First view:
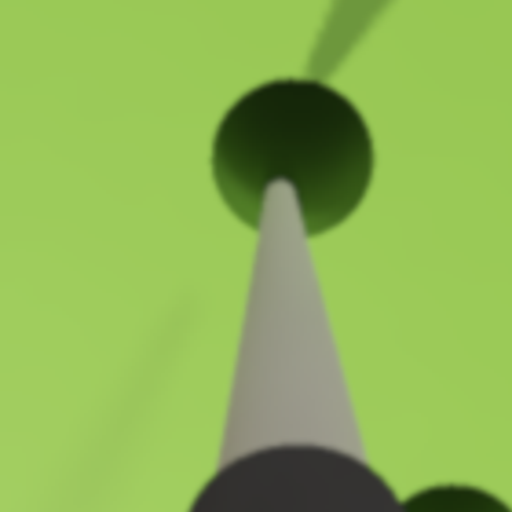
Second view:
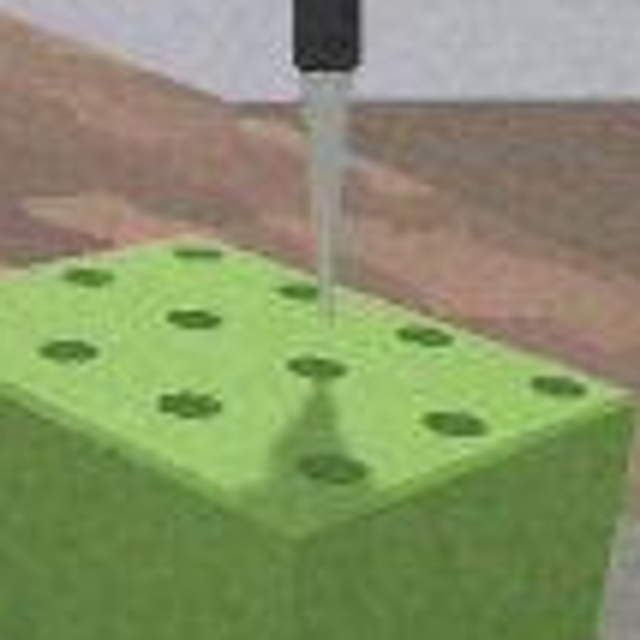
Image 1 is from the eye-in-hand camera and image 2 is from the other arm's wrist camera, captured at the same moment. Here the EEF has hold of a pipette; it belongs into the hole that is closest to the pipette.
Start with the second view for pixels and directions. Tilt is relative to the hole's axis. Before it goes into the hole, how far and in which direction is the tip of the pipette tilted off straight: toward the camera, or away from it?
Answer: 6° toward the camera
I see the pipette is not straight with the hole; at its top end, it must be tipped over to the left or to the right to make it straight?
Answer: It must be tipped to the right.
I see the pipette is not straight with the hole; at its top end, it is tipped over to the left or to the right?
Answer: It is tipped to the left.
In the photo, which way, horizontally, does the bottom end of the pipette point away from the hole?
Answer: Right
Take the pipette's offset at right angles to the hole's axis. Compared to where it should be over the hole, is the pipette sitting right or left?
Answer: right
